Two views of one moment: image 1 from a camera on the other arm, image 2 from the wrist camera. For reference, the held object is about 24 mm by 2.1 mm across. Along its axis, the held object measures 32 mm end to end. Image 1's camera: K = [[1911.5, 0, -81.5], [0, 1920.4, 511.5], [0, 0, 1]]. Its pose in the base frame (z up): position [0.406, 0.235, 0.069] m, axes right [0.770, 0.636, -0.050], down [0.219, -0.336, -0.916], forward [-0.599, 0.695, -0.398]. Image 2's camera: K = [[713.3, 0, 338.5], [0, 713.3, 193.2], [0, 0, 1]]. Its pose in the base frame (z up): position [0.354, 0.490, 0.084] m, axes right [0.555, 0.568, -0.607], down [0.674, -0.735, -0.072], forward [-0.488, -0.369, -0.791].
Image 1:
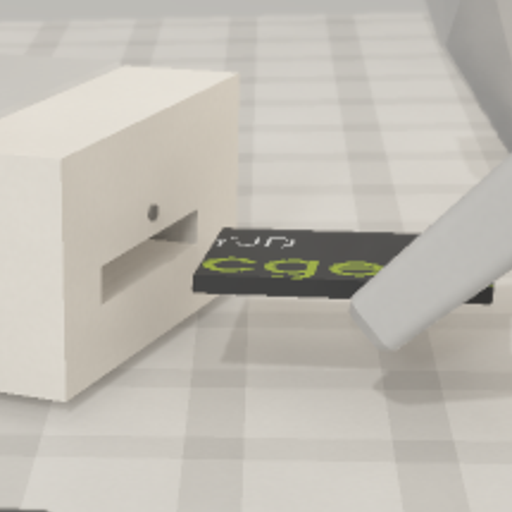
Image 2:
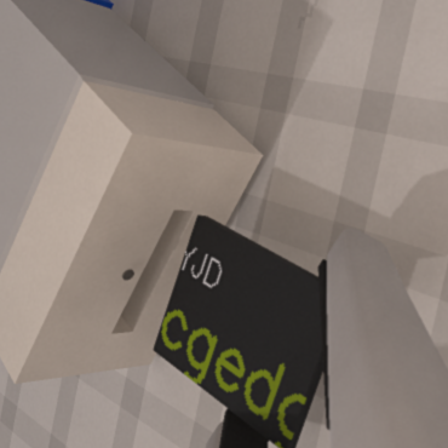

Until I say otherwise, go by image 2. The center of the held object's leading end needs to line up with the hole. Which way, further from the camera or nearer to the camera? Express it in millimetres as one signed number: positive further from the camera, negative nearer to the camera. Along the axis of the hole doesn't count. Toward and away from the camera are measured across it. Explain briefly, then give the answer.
Image 2: leading end at [179, 282], hole at [152, 273]
Image 1: leading end at [207, 258], hole at [151, 254]
Let g be the gap along the axis, d the offset away from image 2's camera, and s the offset to the right in image 2
s ≈ 2.5 mm
In image 2 it looks 3.9 mm out along the axis: 0.79 g + 0.61 d - 0.01 s = 3.9
In image 1 it looks -0.3 mm across the axis (down is positive): 0.94 d + 0.35 s = -0.3
Solving: g = 5.9 mm, d = -1.3 mm
Final answer: 1.3
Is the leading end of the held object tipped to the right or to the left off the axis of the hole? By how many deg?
12 degrees left
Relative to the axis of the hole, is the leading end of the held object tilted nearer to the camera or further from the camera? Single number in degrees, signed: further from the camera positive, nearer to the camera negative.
9
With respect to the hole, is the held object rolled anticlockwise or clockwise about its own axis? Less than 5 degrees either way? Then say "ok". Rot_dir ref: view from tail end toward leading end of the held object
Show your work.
Across its leading end, its midline runs from [157, 349] to [201, 214]
Matched to the hole, that would run from [160, 348] to [198, 214]
So it's rolled about 3° clockwise
Final answer: ok
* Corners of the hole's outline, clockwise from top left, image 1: [101, 266], [197, 208], [197, 244], [101, 305]
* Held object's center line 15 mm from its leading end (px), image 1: [339, 263]
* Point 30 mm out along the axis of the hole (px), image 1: [403, 283]
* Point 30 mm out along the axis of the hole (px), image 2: [251, 399]
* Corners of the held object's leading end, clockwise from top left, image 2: [196, 214], [206, 215], [161, 348], [152, 349]
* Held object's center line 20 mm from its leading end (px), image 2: [260, 336]
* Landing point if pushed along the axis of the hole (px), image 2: [161, 261]
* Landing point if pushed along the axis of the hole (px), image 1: [161, 253]
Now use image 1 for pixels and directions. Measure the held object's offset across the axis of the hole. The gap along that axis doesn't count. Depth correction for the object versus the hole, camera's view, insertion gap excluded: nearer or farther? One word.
nearer
